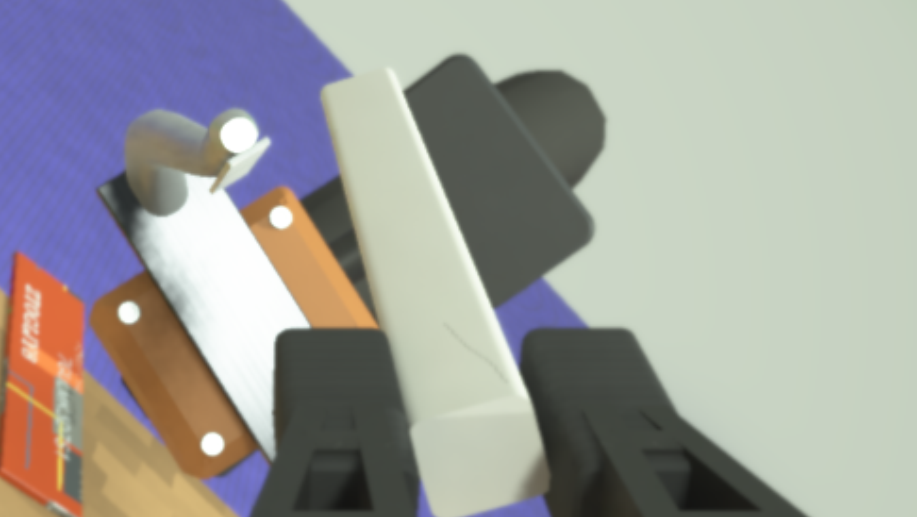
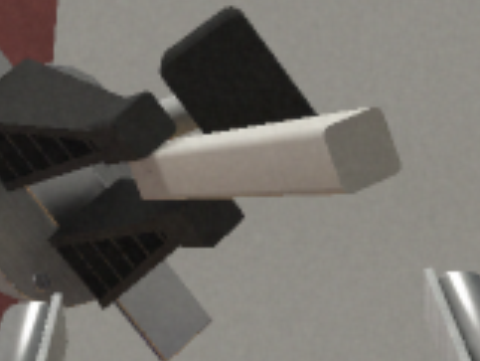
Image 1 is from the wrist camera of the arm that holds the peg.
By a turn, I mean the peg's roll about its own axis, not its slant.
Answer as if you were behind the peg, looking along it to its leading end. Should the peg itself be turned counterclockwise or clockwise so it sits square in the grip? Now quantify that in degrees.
18° clockwise
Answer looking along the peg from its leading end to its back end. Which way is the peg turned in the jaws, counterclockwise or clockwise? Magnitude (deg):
18° clockwise
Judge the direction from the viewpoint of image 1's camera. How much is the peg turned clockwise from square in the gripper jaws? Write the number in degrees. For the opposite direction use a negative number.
-18
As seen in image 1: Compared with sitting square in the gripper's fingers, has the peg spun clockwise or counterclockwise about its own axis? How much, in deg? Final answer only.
18° counterclockwise
